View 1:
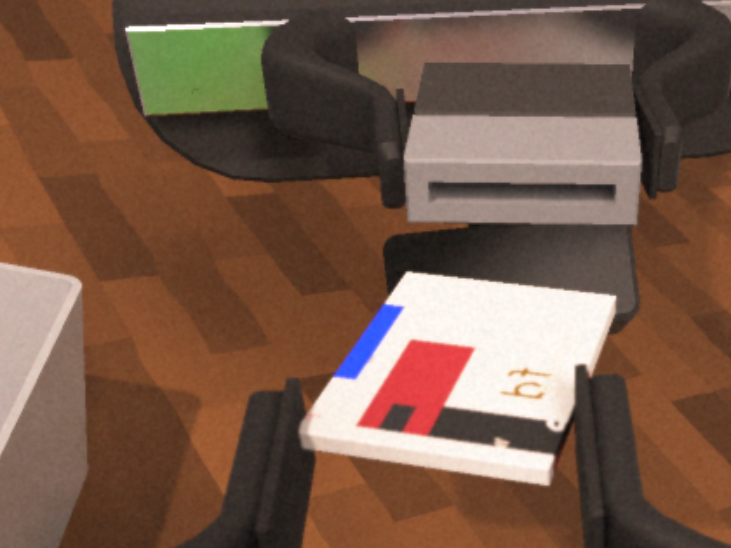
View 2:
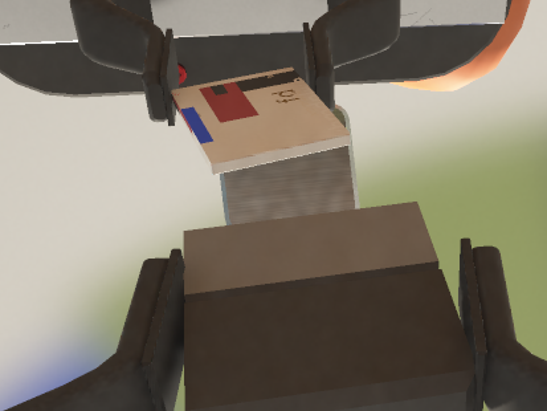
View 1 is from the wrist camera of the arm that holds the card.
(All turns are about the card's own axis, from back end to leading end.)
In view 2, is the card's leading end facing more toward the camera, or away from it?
Toward

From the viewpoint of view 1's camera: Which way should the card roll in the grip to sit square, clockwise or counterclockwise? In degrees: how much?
Counterclockwise, 2.0°
